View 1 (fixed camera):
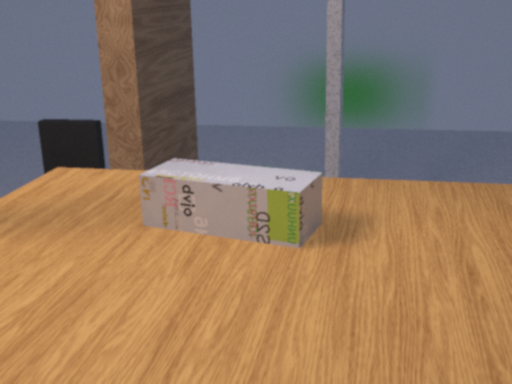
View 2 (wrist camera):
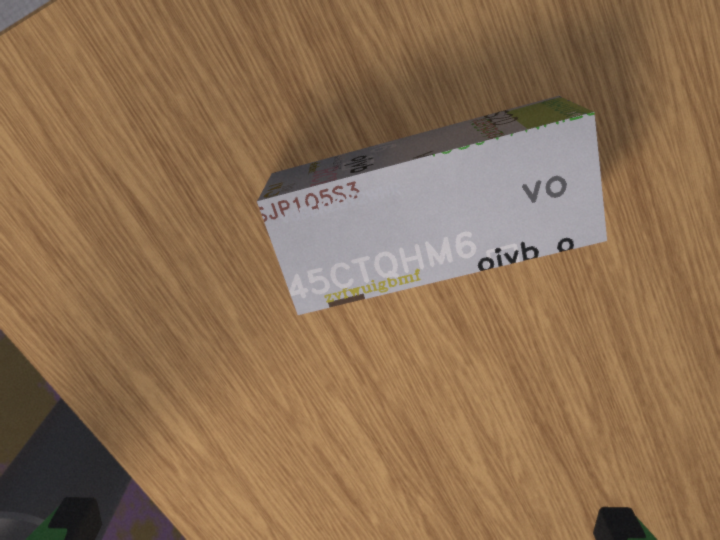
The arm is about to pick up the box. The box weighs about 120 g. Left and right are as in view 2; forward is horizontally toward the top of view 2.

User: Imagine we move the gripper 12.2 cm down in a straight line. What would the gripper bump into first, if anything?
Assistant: Nothing
